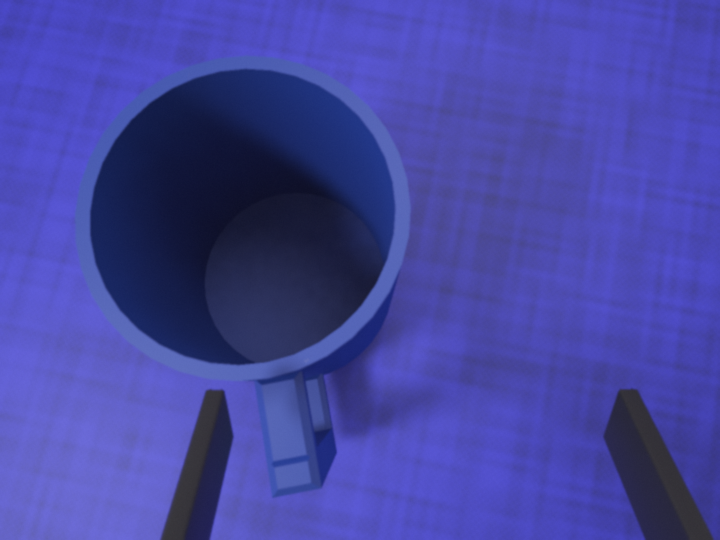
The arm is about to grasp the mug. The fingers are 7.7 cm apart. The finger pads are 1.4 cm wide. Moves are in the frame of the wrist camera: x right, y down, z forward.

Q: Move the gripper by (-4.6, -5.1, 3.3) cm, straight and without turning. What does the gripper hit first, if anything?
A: The mug

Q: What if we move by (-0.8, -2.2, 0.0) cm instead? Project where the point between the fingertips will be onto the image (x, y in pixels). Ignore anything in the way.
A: (377, 303)

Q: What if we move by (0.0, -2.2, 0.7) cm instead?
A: (415, 299)

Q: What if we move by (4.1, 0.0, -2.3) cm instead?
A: (681, 446)

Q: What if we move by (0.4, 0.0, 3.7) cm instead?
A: (420, 377)

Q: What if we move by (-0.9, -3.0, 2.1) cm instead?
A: (373, 264)

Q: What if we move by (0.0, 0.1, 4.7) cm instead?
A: (402, 375)

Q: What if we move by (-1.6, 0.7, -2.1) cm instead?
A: (338, 479)
